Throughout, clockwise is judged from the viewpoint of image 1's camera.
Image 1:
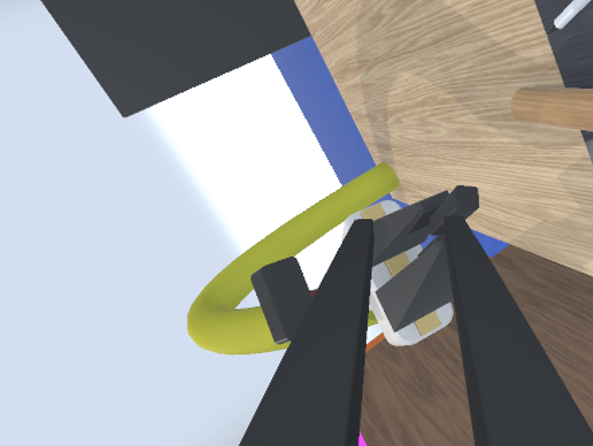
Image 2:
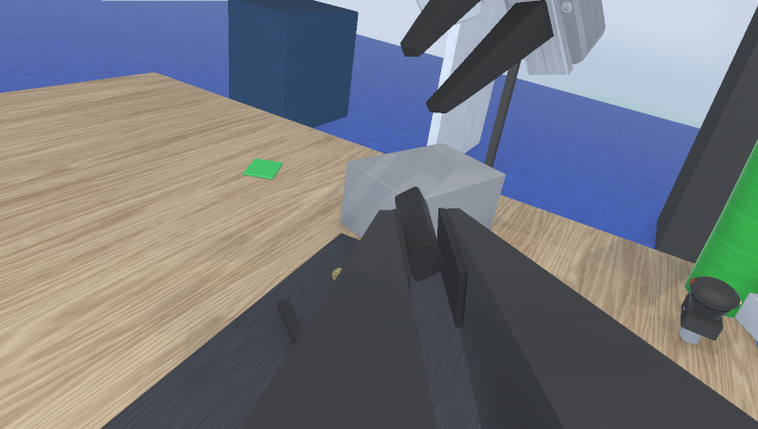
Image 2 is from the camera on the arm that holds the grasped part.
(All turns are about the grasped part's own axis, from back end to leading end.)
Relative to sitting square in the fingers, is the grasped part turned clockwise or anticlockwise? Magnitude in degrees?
28 degrees clockwise
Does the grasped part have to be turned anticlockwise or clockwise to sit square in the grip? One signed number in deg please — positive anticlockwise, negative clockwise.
28
